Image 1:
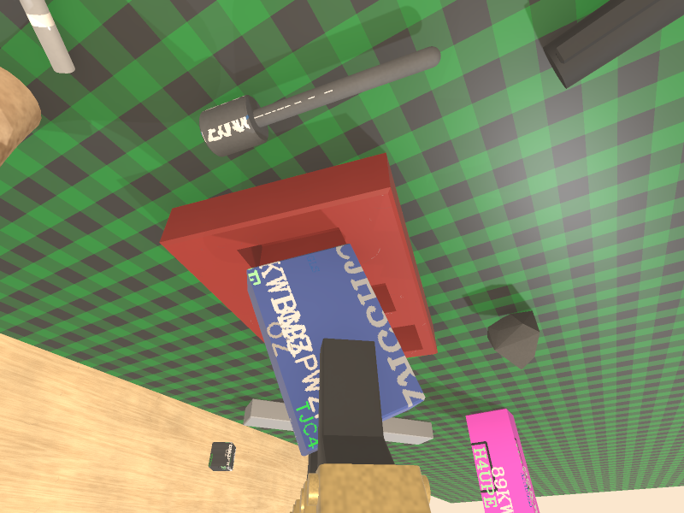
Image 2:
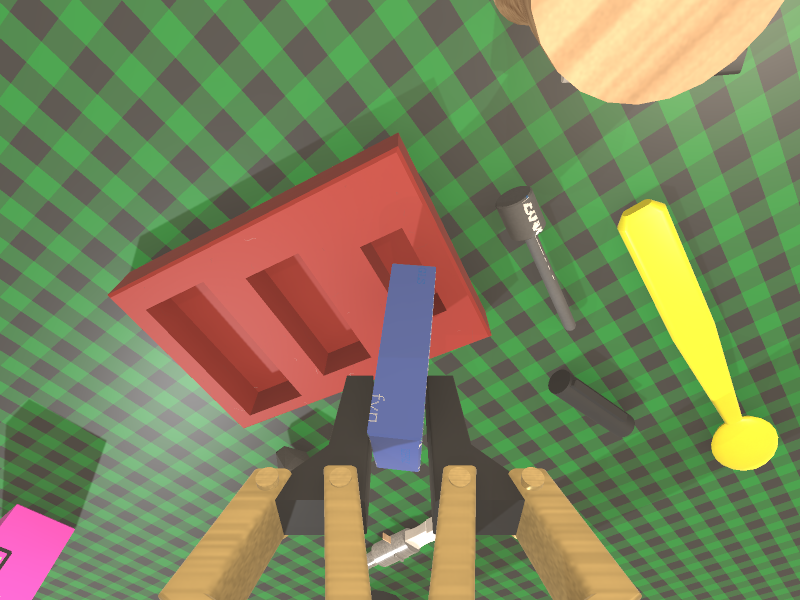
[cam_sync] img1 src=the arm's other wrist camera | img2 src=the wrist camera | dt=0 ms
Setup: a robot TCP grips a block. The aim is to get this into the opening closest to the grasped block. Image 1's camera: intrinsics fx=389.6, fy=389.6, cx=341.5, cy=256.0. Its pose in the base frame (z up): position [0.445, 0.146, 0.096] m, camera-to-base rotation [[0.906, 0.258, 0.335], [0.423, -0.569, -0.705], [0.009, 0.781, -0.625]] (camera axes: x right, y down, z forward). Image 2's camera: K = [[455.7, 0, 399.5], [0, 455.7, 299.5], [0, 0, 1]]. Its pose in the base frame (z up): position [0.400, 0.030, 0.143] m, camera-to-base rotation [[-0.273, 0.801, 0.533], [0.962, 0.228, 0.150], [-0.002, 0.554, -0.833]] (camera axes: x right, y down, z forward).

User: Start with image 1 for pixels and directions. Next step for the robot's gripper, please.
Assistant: Tilt the block's tail end 23° left and 7° closer to the camera, pivoting on its tip. Roll it 27° counterclockwise, as seen from its tail end. Move the block 1.3 mm left and 2.7 mm farther from the camera. Then guide it straight in.

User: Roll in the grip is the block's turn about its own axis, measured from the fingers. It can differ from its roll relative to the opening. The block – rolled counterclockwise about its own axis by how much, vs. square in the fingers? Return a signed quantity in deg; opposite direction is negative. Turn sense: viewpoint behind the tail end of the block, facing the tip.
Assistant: 1

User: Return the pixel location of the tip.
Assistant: (298, 265)

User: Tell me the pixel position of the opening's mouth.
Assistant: (295, 253)

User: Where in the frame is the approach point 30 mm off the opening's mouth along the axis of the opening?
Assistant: (288, 338)

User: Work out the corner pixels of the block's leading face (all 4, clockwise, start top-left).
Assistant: (248, 268), (347, 243), (340, 262), (248, 287)

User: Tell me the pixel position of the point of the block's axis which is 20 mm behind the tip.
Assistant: (322, 323)

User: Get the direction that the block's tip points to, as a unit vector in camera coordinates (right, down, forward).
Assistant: [-0.38, -0.82, 0.43]

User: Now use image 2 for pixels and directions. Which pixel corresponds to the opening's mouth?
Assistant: (405, 280)

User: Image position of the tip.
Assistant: (414, 295)

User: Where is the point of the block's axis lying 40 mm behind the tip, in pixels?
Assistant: (400, 419)

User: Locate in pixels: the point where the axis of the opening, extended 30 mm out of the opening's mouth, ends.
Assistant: (406, 337)

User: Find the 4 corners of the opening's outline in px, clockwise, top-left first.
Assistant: (359, 247), (402, 227), (446, 310), (408, 325)

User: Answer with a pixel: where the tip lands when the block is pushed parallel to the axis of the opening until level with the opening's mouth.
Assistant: (413, 283)

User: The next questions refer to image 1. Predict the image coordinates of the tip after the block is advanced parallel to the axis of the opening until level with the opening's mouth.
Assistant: (299, 248)

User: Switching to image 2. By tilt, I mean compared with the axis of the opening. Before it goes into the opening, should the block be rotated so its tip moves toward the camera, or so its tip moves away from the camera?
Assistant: It should be rotated so its tip moves away from the camera.

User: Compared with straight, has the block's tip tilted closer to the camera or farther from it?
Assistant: Closer to the camera.
